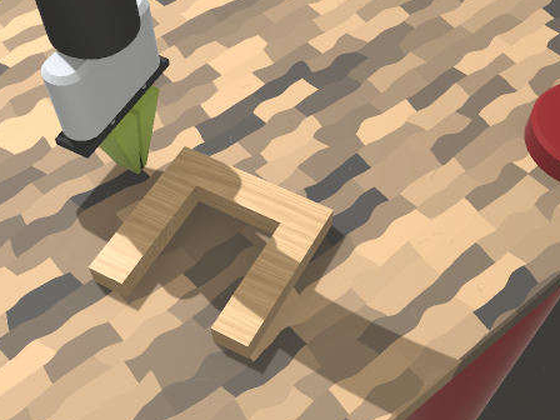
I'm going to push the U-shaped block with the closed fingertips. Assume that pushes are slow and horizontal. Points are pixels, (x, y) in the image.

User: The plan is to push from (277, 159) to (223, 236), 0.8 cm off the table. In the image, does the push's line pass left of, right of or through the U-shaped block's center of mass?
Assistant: Through it

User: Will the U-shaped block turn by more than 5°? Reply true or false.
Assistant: false
